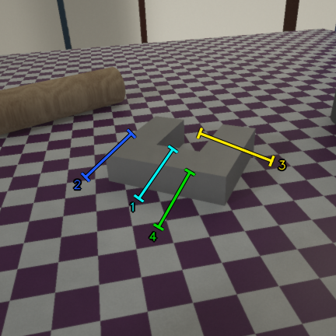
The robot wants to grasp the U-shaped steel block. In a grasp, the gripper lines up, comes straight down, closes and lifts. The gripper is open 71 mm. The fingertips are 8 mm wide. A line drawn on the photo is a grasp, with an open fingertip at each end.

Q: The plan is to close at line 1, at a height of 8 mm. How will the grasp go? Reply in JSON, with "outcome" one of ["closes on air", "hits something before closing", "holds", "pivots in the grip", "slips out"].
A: {"outcome": "hits something before closing"}
